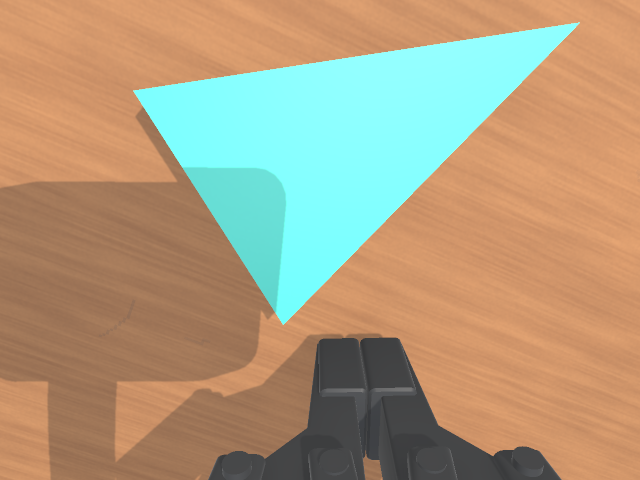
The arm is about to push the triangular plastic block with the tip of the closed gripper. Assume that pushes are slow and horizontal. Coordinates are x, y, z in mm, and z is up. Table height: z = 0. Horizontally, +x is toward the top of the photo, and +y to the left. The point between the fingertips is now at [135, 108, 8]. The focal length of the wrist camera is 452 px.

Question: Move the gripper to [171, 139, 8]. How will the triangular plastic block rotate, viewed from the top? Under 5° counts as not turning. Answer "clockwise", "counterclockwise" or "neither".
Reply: clockwise

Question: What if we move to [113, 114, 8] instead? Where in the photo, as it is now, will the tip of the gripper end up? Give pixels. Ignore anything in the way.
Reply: [331, 442]
